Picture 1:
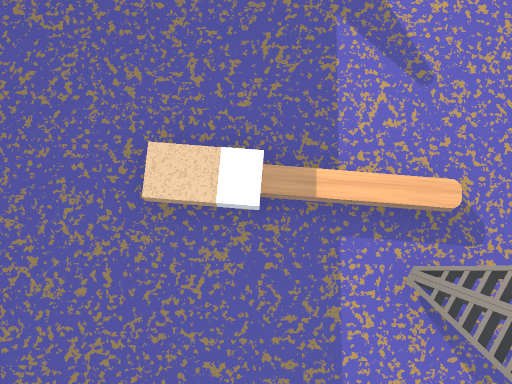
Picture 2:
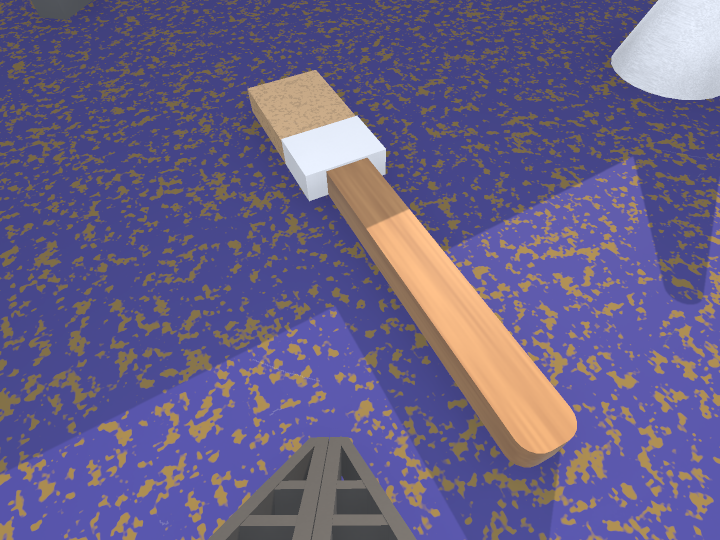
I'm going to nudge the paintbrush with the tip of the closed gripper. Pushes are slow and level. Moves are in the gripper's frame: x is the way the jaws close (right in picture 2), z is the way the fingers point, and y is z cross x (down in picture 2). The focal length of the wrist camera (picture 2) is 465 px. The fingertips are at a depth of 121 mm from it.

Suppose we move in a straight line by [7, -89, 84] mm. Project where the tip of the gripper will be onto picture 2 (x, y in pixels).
[357, 152]

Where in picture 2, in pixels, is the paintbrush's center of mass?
[358, 191]

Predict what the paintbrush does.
It slides along with almost no turn.
